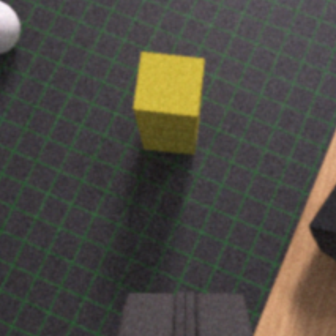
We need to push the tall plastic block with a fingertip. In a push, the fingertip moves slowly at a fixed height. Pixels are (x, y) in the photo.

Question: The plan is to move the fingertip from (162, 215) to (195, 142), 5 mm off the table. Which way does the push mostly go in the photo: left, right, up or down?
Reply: up

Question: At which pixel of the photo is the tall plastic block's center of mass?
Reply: (171, 108)

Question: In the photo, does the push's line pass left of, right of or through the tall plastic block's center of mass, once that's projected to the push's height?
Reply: Right of it

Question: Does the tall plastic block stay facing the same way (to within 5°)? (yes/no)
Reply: no
